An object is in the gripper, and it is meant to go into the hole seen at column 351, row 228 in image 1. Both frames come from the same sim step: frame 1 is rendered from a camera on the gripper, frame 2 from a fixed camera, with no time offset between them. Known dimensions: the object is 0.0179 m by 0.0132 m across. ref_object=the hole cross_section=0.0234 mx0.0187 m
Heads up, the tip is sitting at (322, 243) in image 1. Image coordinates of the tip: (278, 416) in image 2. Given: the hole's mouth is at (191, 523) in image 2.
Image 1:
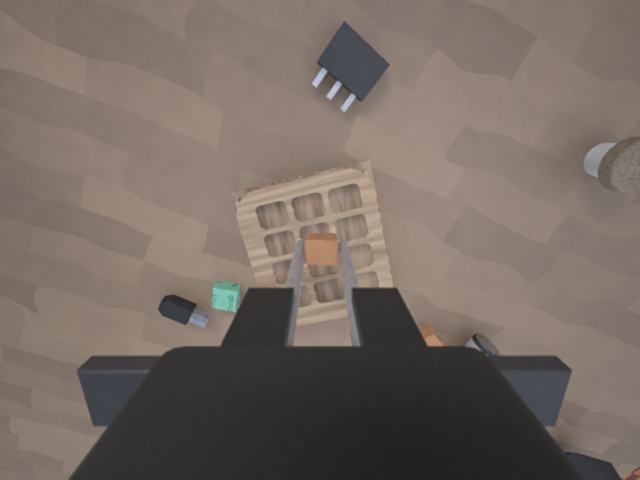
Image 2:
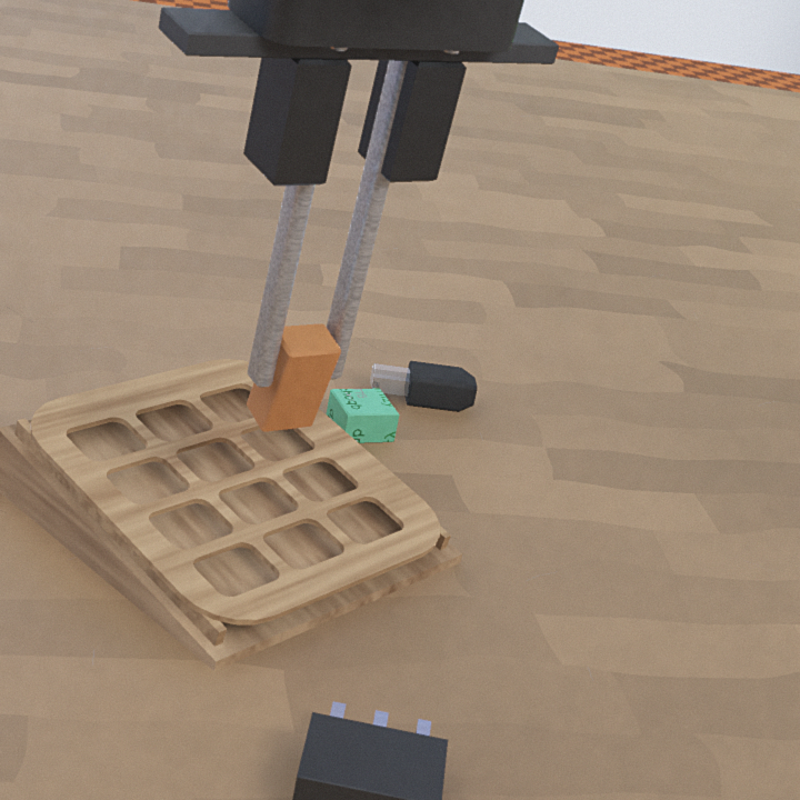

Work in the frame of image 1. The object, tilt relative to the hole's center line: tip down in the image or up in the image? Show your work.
Tip at (322, 243)
30 mm back along its center line: (321, 252)
If it were straight, that would be at (320, 258)
The difference has a component of 6.2 px up in the image
At about 1.79 px/mm, that's 6.2 / 1.79 = 3.5 mm
Its rear end leans asin(3.5 / 30) = 7° that way, so its tip points down in the image
=> down
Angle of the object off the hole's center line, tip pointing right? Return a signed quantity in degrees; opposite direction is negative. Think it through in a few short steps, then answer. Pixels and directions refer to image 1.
Tip at (322, 243)
30 mm back along its center line: (321, 252)
If it were straight, that would be at (320, 258)
The difference has a component of 1.4 px right
At about 1.88 px/mm, that's 1.4 / 1.88 = 0.7 mm
Its rear end leans asin(0.7 / 30) = 1° that way, so its tip points left
=> -1
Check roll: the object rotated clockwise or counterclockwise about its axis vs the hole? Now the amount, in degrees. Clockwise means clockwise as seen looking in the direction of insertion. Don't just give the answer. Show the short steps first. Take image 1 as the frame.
Across its tip, its midline runs from (309, 243) to (335, 243)
Matched to the hole, that would run from (309, 246) to (334, 240)
So it's rolled about 14° clockwise
=> clockwise, 14 degrees
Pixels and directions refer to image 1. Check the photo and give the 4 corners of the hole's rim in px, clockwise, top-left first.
(333, 219), (364, 213), (369, 236), (339, 243)
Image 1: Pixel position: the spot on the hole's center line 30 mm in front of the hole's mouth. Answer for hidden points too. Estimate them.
(354, 238)
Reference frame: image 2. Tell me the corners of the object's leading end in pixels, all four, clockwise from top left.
(248, 406), (294, 401), (309, 426), (263, 431)
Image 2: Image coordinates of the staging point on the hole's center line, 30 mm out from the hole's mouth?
(212, 447)
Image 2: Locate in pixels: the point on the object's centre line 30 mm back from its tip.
(306, 342)
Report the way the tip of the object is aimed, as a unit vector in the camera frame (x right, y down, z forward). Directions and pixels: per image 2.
[-0.32, 0.73, 0.61]
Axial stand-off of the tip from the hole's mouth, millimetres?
39.2 mm
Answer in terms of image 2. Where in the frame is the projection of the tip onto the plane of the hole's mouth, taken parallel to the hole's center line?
(249, 514)
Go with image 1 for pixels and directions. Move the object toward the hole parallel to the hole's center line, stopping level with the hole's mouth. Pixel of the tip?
(324, 229)
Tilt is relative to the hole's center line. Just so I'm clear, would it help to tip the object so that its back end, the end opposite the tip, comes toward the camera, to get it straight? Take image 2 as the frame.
No
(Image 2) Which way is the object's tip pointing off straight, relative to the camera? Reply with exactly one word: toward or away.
away
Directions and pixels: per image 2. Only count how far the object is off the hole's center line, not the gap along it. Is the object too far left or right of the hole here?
right
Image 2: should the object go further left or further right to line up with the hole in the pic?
further left
